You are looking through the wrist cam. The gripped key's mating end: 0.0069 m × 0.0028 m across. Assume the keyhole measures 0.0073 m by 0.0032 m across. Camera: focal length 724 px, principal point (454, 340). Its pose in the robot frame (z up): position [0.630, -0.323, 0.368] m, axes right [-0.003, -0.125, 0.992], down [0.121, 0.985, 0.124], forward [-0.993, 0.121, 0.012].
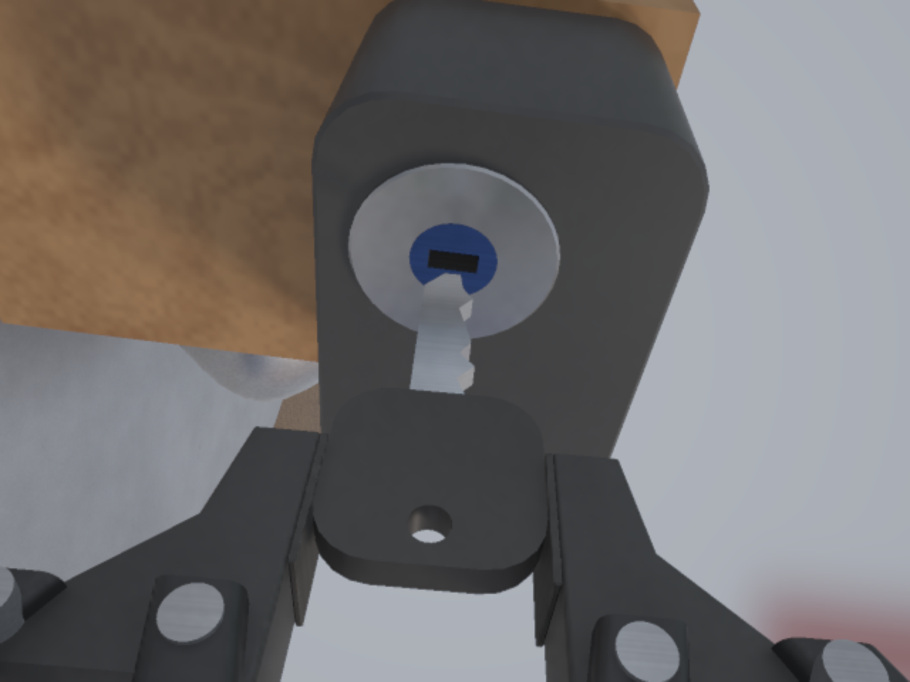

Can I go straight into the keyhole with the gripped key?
Not yet. Tilt the gripped key's tail end 2° to the far side, pivoting on its tip. Move the gripped key 3.1 mm to the far side. Then guide it straight in.

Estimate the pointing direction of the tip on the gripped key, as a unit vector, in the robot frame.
[-0.85, -0.53, -0.02]

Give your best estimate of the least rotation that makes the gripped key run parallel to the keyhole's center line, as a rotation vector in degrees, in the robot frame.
[-1, 1, 2]

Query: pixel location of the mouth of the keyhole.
(453, 261)

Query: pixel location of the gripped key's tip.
(451, 282)

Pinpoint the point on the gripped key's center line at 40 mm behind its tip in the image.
(428, 535)

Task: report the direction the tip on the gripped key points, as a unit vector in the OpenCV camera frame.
[0.05, -0.63, 0.77]

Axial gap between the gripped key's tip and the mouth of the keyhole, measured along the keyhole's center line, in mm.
9.3 mm

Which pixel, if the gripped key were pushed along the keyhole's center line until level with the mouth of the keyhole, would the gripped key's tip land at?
(456, 243)
